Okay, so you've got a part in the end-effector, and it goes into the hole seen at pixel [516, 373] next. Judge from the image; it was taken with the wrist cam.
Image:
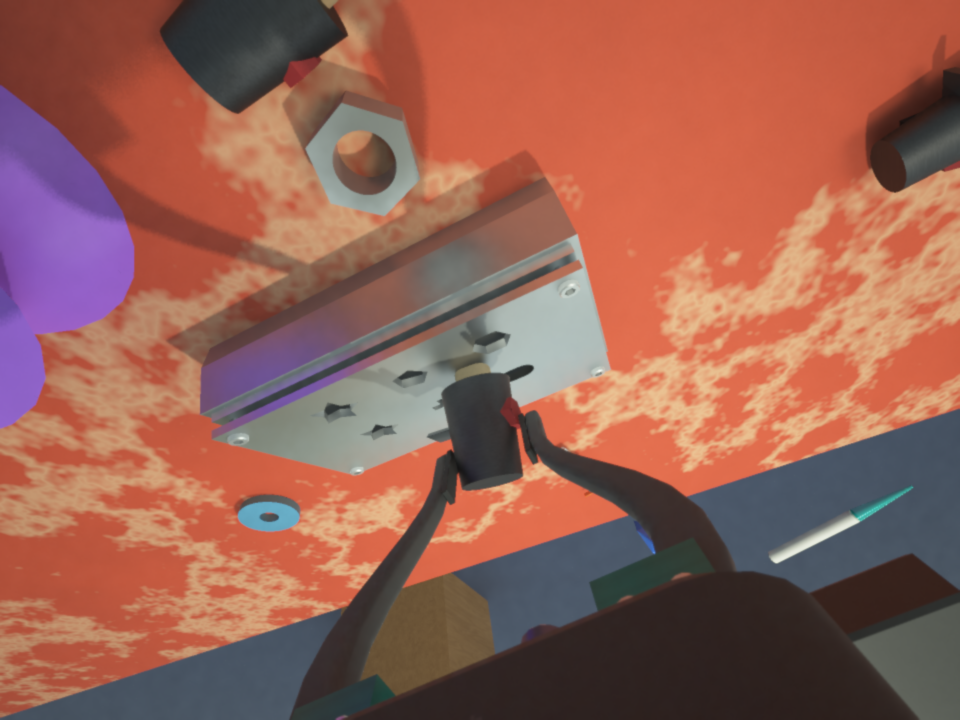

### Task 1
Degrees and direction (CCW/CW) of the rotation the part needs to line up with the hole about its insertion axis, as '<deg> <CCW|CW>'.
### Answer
5 CW
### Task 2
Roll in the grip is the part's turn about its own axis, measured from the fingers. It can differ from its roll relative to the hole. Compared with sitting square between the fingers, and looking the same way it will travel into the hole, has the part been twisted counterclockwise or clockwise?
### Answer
counterclockwise
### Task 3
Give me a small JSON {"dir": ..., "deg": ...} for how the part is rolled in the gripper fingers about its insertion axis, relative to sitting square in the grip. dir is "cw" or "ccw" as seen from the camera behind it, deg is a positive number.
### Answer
{"dir": "ccw", "deg": 5}
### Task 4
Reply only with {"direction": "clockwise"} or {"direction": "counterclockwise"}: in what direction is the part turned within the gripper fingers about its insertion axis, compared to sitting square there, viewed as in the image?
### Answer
{"direction": "counterclockwise"}
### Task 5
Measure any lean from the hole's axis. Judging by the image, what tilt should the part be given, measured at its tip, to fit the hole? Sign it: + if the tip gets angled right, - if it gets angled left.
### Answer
-6°
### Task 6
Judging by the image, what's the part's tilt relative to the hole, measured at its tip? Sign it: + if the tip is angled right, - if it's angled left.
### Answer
6°
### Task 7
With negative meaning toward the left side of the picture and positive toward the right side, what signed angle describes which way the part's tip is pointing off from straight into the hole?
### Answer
+6°
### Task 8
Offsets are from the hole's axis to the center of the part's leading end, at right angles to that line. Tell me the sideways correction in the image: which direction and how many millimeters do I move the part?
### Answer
Right, 14.8 mm
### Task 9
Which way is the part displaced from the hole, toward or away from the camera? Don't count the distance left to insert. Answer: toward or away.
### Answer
toward
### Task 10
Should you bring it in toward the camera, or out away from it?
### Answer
Out away from it
